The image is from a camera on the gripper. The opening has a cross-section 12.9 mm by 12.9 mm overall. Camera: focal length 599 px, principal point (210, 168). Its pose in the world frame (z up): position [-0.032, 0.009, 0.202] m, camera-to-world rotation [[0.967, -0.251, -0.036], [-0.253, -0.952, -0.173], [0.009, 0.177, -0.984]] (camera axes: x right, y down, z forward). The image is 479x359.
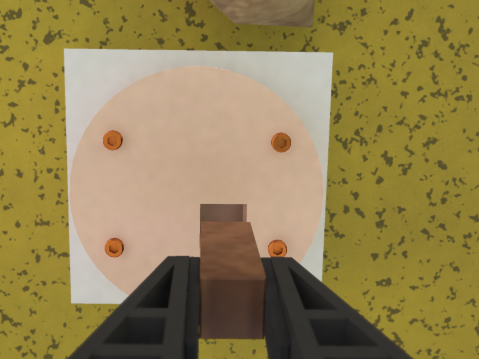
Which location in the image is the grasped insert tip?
(225, 244)
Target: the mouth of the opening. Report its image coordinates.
(223, 226)
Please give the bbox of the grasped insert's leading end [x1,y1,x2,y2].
[200, 221, 250, 268]
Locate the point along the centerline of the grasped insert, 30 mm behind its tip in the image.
(230, 290)
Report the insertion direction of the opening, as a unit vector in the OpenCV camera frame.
[-0.01, -0.18, 0.98]
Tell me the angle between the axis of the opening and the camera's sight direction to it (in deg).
16 deg
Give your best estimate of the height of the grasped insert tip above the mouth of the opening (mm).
15.9 mm
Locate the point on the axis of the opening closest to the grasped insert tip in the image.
(225, 244)
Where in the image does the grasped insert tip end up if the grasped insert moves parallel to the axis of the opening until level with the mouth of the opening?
(223, 227)
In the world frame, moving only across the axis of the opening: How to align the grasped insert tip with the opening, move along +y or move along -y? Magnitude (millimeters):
+y, 0.2 mm
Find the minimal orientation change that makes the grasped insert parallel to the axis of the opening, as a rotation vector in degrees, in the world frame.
[0, 0, 0]
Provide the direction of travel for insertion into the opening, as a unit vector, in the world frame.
[0.00, 0.00, -1.00]
